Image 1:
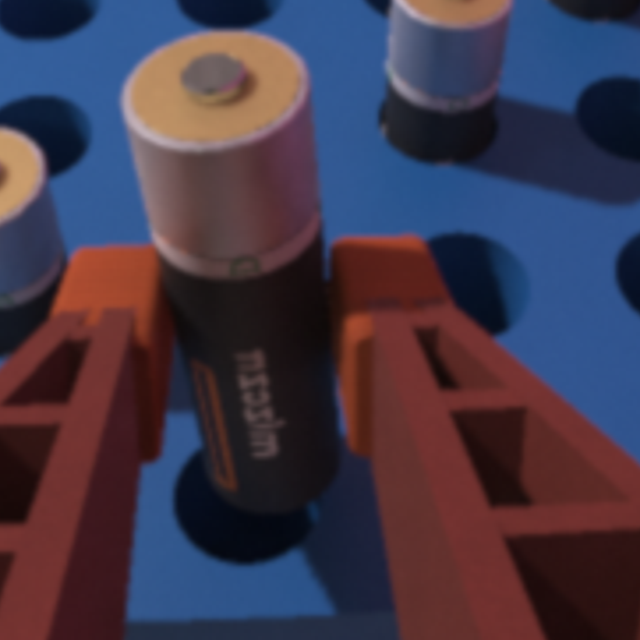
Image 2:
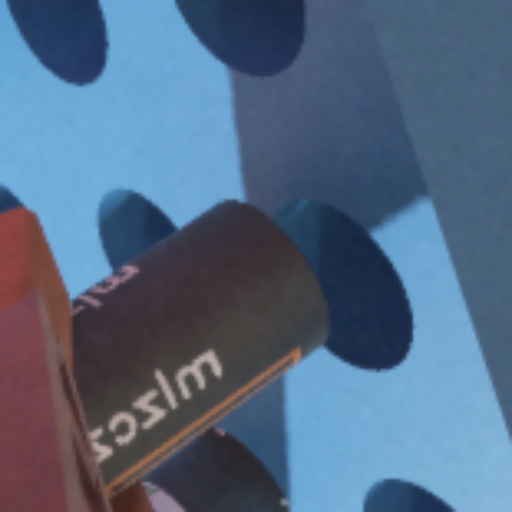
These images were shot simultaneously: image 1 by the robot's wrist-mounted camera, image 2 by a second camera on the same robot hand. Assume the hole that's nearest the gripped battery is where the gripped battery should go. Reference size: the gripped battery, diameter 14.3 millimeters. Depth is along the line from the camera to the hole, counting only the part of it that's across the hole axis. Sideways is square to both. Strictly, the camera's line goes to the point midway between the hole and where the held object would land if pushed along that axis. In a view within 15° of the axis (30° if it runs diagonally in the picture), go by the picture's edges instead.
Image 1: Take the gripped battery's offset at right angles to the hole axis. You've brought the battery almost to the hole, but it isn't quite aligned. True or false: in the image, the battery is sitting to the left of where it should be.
False
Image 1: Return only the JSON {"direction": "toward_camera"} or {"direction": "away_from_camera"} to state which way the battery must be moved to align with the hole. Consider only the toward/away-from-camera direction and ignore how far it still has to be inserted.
{"direction": "toward_camera"}
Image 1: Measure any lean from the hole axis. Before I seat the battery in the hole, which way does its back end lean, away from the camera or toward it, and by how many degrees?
Away from the camera, by 6 degrees.
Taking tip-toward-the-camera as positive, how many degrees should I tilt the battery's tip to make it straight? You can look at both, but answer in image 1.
-6 degrees
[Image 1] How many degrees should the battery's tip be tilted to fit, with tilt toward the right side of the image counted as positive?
-4°
